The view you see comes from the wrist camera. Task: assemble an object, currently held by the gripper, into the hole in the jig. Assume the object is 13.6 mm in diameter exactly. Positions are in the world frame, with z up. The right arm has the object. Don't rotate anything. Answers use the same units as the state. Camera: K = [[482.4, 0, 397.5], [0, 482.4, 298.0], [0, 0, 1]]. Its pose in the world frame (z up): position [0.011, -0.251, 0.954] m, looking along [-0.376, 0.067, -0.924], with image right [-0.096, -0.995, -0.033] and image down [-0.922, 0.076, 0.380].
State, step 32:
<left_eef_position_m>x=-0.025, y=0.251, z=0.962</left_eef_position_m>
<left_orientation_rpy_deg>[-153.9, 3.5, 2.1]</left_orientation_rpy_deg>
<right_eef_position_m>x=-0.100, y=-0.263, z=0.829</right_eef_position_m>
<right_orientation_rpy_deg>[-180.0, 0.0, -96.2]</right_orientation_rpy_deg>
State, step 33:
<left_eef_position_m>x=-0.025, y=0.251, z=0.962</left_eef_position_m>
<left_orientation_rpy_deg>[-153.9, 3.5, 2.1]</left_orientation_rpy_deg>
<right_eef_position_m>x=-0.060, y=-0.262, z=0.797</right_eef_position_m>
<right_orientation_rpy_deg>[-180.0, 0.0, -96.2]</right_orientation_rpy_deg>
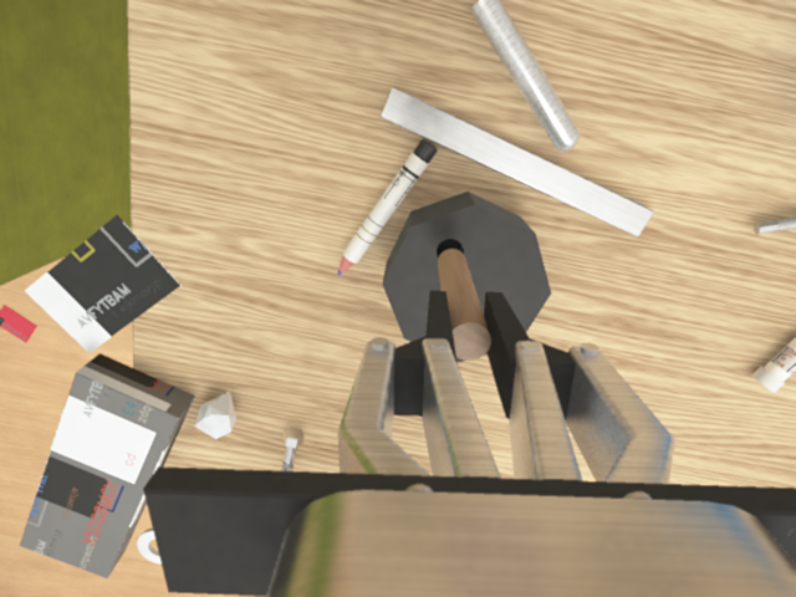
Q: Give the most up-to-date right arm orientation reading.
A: [-180.0, 0.0, -96.2]

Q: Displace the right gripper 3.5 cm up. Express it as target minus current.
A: x=0.000, y=0.000, z=0.035
